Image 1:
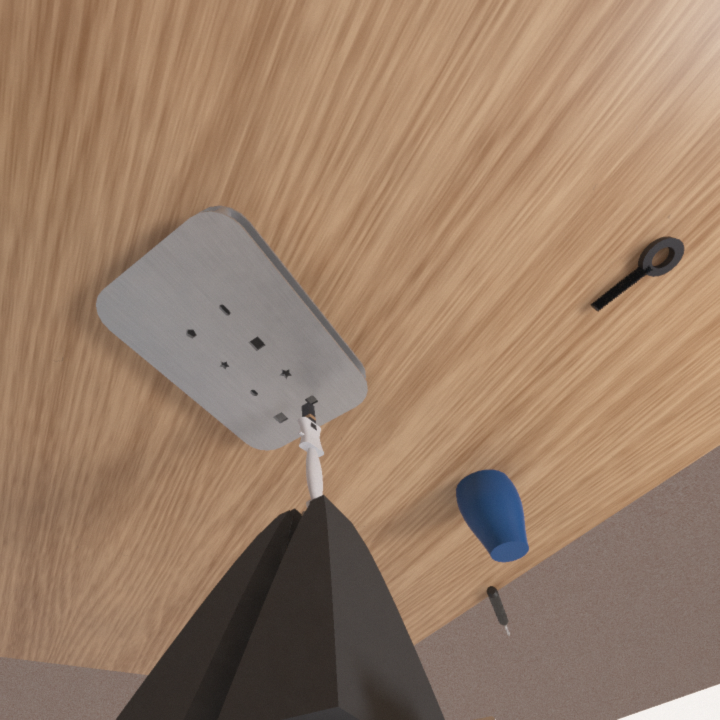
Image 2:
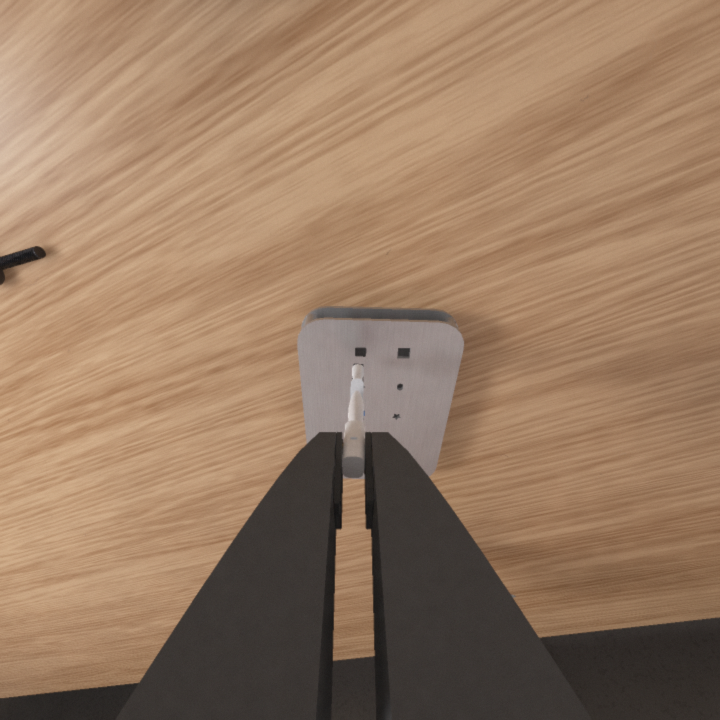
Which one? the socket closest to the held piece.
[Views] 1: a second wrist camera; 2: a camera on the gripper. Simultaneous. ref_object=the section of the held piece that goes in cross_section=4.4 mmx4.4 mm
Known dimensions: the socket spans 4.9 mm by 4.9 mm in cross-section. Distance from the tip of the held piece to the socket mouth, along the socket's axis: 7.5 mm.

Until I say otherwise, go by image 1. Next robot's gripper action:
Swing the held piece's tail end 8° left and 9° towards the camera, pivoting on its tip. Shift the held piece 1.5 mm right and 2.9 mm away from the camera. Then push it straight in.
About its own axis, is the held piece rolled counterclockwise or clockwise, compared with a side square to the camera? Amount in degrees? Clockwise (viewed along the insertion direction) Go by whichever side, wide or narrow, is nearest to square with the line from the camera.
Unclear from this view: somewhere between 22° counterclockwise and 55° counterclockwise. I'd look again from closer, or from another side.
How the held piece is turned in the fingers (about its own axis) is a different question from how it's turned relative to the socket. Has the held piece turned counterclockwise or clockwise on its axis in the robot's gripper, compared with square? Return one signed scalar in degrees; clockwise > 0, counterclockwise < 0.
0
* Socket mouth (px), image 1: [311, 400]
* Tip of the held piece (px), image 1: [307, 406]
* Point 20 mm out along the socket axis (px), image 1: [309, 430]
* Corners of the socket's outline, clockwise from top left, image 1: [304, 399], [312, 394], [318, 401], [310, 406]
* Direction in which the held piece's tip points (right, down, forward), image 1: [-0.17, -0.66, 0.73]
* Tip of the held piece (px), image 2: [358, 368]
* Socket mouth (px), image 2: [360, 352]
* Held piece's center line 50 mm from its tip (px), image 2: [354, 441]
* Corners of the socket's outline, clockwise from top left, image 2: [355, 347], [366, 347], [366, 356], [354, 356]
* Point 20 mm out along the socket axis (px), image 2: [359, 381]
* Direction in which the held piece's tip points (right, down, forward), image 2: [0.03, -0.39, 0.92]
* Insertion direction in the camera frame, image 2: [0.03, -0.57, 0.82]
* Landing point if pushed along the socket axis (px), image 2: [358, 357]
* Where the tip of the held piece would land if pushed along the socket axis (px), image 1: [308, 395]
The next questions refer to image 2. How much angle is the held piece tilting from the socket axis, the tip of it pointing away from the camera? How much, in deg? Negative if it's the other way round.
12
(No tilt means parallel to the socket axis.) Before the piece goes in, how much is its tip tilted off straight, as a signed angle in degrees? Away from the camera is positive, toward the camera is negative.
+12°
